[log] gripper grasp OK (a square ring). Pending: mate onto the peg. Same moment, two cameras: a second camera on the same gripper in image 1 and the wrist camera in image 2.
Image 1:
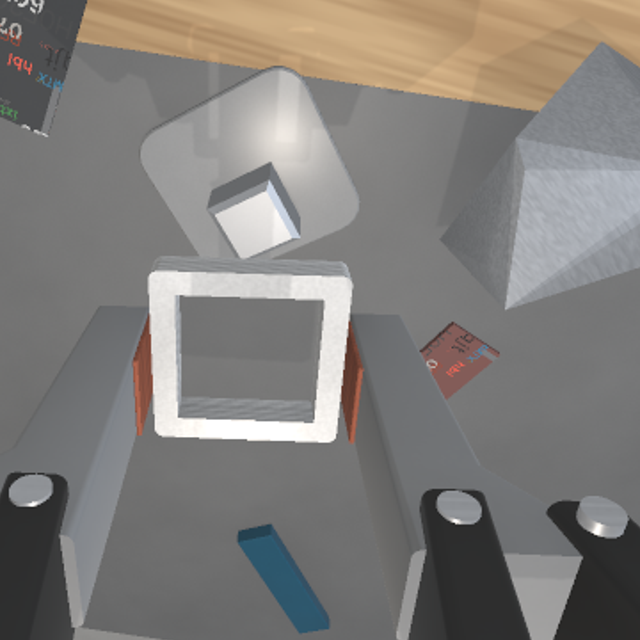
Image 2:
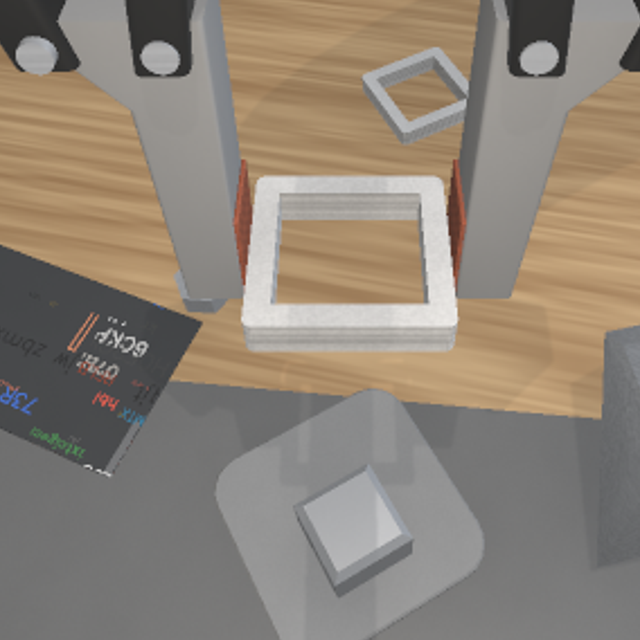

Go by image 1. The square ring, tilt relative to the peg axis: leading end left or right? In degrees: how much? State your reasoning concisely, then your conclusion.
Leading end at x=248, y=342
10 mm back along its center line: x=247, y=371
If it were straight, that would be at x=244, y=377
The difference has a component of 1.8 px right
At about 5.79 px/mm, that's 1.8 / 5.79 = 0.3 mm
Its rear end leans asin(0.3 / 10) = 2° that way, so its leading end points left
Answer: Left, 2°

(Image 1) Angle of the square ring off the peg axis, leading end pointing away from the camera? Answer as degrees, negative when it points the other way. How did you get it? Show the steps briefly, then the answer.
Leading end at x=248, y=342
10 mm back along its center line: x=247, y=371
If it were straight, that would be at x=244, y=377
The difference has a component of 6.1 px towards the camera
At about 4.46 px/mm, that's 6.1 / 4.46 = 1.4 mm
Its rear end leans asin(1.4 / 10) = 8° that way, so its leading end points away from the camera
Answer: 8

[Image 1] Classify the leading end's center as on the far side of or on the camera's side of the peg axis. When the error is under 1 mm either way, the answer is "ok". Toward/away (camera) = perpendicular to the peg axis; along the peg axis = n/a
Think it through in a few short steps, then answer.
Image 1: leading end at x=248, y=342, peg at x=253, y=226
Image 2: leading end at x=349, y=271, peg at x=352, y=519
Let g be the gap along the axis, d the offset away from image 1's camera, and s the offset to the right in image 1
s ≈ 1.7 mm
In image 1 it looks 21.4 mm out along the axis: 0.45 g + 0.89 d - 0.01 s = 21.4
In image 2 it looks 40.7 mm out along the axis: 0.27 g - 0.94 d - 0.2 s = 40.7
Solving: g = 85.4 mm, d = -19.1 mm
Answer: Camera's side

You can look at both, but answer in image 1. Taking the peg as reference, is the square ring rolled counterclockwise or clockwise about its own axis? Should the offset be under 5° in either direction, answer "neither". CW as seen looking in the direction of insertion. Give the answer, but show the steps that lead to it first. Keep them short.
Across its leading end, its midline runs from x=157, y=339 to x=339, y=345
Matched to the peg, that would run from x=169, y=377 to x=331, y=305
So it's rolled about 29° clockwise
Answer: Clockwise

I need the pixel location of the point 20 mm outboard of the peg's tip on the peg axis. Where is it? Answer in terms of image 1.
x=249, y=258

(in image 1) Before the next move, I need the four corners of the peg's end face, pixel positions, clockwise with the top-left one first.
x=214, y=214, x=266, y=190, x=292, y=238, x=241, y=260

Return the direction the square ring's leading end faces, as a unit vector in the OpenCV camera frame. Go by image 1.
[0.04, -0.44, 0.90]

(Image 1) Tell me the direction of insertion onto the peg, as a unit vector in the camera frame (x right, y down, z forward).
[0.08, -0.56, 0.83]

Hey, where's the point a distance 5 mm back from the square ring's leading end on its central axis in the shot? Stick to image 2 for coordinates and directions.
x=349, y=253

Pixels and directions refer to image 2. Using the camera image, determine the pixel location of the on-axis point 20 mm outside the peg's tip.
x=348, y=495

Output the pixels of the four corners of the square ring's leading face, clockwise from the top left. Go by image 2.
x=260, y=202, x=439, y=202, x=454, y=352, x=244, y=352

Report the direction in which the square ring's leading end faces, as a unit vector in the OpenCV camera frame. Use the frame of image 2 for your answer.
[0.00, 0.68, 0.73]

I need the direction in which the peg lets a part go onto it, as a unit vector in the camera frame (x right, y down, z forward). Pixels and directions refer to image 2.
[0.04, 0.57, 0.82]

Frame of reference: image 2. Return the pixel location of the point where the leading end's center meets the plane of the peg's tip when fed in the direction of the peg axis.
x=363, y=444

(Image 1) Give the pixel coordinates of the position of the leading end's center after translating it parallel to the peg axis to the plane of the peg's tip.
x=265, y=168

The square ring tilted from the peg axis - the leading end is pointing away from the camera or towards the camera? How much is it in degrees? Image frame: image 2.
Towards, 7°

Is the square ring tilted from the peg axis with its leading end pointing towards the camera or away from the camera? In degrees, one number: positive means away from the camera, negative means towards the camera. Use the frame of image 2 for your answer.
-7
